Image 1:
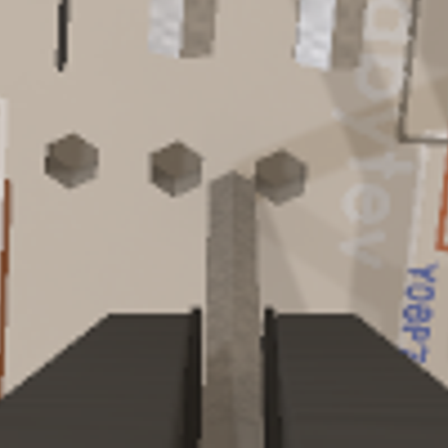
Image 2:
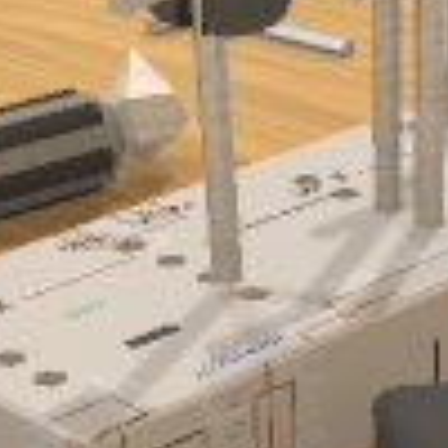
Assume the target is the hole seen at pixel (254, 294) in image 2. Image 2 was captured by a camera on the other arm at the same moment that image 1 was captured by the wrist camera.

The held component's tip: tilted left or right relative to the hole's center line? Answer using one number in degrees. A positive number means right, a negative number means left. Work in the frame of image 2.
+2.0
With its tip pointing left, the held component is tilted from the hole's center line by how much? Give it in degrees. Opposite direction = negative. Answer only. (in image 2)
-2.0
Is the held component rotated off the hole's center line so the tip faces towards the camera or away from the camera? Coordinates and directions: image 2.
Away
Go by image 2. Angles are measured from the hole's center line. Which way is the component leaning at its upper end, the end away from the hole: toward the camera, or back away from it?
Toward the camera
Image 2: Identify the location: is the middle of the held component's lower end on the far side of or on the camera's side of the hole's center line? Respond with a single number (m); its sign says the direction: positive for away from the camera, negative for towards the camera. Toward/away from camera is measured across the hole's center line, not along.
+0.002
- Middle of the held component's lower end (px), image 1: (232, 193)
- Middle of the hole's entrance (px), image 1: (280, 177)
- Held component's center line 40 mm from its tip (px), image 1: (232, 438)
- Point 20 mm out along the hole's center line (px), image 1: (286, 265)
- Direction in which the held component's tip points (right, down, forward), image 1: [0.00, -0.38, 0.93]
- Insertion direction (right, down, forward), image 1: [0.00, -0.33, 0.94]
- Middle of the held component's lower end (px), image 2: (227, 280)
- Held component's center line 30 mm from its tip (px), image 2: (211, 69)
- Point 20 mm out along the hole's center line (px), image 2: (249, 153)
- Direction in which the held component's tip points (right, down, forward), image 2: [0.05, 0.87, 0.49]
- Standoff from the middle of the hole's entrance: 0.001 m
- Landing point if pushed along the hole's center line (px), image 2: (228, 289)
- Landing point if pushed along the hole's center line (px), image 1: (232, 188)
